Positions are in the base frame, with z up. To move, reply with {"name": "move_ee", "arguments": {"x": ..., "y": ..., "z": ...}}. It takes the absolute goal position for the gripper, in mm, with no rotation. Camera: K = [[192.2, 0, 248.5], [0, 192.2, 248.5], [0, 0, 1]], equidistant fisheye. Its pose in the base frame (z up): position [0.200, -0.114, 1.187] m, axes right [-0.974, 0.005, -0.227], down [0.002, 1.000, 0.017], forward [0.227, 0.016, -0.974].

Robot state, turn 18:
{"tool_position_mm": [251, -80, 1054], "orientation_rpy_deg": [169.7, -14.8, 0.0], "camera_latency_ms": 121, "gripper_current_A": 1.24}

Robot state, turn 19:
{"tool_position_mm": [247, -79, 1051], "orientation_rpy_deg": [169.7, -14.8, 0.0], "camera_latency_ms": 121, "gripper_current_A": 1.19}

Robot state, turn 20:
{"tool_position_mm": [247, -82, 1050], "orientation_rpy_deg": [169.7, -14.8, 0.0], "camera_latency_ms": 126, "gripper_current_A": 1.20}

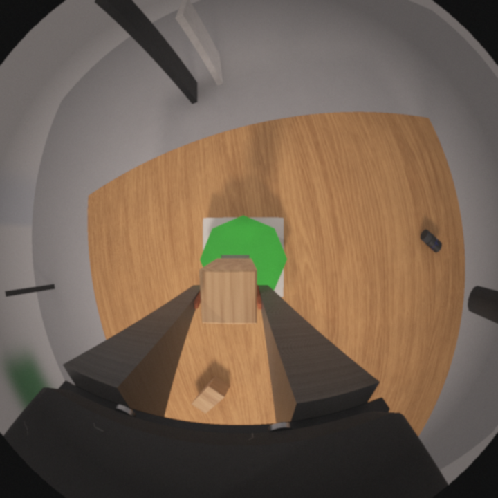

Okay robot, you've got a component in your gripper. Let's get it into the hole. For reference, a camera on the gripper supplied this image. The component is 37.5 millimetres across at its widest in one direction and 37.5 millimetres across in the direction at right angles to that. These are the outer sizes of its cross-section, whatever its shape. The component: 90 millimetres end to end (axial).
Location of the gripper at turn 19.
[247, -79, 1051]
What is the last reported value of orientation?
[169.7, -14.8, 0.0]
